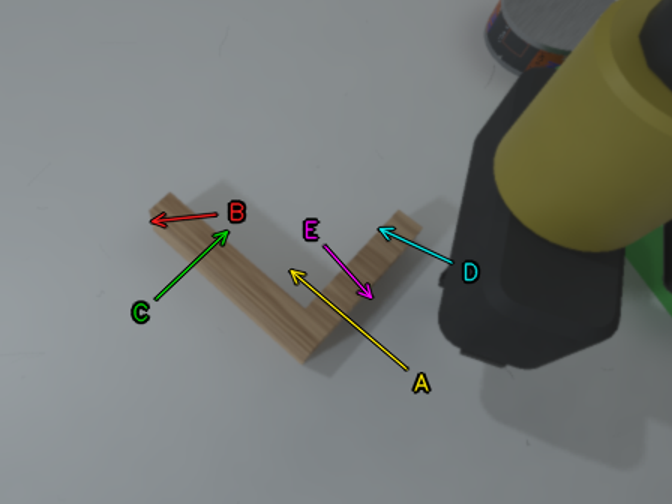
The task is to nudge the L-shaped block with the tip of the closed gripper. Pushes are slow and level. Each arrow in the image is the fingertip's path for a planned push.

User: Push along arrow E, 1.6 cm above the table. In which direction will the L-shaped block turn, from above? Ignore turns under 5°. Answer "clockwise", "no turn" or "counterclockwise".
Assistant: clockwise
